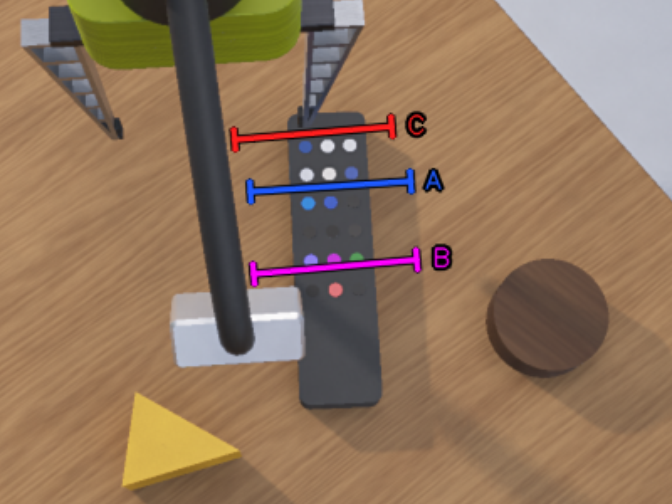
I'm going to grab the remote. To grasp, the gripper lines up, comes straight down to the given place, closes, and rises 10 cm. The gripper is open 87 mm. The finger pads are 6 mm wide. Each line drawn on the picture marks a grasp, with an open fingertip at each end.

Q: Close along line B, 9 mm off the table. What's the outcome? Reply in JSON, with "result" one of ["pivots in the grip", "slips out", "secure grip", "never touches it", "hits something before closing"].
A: {"result": "secure grip"}
